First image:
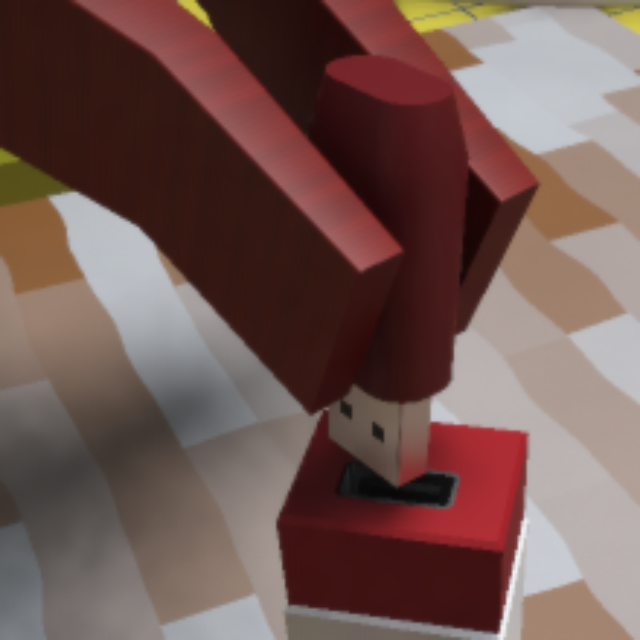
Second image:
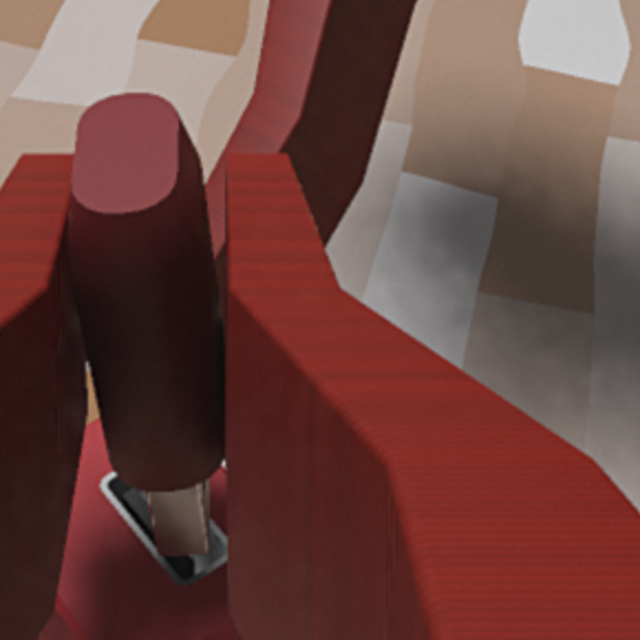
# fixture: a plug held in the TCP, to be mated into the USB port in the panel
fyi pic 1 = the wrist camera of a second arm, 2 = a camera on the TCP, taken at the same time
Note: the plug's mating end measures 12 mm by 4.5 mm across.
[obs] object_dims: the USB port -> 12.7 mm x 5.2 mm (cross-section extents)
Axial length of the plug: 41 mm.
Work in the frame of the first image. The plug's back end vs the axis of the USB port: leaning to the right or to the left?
right

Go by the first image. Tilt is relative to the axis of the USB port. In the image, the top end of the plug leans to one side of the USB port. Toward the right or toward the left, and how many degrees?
Toward the right, 4°

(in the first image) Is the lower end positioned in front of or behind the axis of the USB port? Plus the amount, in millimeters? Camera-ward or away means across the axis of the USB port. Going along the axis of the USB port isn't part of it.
in front, 0.2 mm

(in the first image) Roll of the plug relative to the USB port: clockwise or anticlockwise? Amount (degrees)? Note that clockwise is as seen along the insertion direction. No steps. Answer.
clockwise, 37 deg

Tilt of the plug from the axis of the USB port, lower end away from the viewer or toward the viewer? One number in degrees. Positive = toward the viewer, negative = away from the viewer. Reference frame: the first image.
+3

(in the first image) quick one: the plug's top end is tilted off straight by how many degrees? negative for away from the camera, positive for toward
-3°

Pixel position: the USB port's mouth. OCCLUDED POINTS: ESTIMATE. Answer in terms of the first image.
(397, 484)

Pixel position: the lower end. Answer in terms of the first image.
(376, 455)

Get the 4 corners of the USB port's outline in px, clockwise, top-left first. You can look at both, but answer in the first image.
(349, 463), (456, 476), (447, 506), (338, 493)

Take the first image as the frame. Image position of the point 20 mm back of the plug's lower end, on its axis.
(381, 295)

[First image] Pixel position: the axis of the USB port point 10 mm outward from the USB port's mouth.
(394, 416)

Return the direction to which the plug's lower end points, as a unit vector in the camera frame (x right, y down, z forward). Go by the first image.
[-0.03, 0.75, 0.67]

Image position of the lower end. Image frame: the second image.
(184, 496)

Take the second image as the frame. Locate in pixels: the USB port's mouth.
(165, 517)

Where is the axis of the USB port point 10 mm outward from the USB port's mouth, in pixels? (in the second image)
(163, 448)

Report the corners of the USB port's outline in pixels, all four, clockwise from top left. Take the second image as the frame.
(103, 483), (149, 455), (230, 551), (183, 583)

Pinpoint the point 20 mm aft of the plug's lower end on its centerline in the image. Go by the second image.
(159, 346)

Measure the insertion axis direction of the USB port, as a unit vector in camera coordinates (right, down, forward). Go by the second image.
[0.00, 0.81, 0.59]

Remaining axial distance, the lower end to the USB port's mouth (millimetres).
4.7 mm

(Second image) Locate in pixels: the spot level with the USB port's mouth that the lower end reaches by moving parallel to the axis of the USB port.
(185, 528)

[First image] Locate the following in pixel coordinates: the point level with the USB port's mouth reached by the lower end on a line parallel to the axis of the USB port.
(378, 486)
